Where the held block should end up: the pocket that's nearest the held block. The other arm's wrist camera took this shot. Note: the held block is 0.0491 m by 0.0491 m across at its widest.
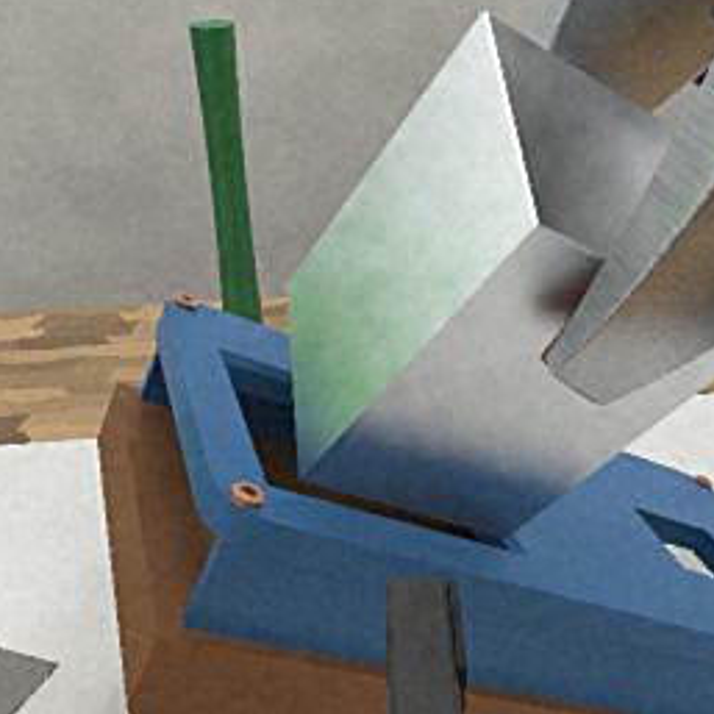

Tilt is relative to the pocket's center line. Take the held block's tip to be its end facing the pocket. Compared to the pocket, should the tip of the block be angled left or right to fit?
Right.

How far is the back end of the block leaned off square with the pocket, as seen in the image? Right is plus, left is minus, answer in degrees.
13°

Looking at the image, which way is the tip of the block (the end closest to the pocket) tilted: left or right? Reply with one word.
left

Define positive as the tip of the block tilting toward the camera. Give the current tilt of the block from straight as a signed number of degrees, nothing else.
-21

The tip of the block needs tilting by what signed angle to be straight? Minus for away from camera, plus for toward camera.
+21°

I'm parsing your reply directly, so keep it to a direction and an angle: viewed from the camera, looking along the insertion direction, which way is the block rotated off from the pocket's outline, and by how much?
counterclockwise 2°

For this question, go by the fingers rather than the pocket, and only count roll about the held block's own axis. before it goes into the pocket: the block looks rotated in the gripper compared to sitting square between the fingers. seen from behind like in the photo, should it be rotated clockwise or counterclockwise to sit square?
clockwise

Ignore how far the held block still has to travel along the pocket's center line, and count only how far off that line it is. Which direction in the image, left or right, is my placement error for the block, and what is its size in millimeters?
Right, 2 mm

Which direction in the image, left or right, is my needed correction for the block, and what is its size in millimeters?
Left, 2 mm

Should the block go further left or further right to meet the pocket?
left

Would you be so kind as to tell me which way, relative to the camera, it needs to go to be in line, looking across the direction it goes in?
Away from the camera

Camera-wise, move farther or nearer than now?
Farther
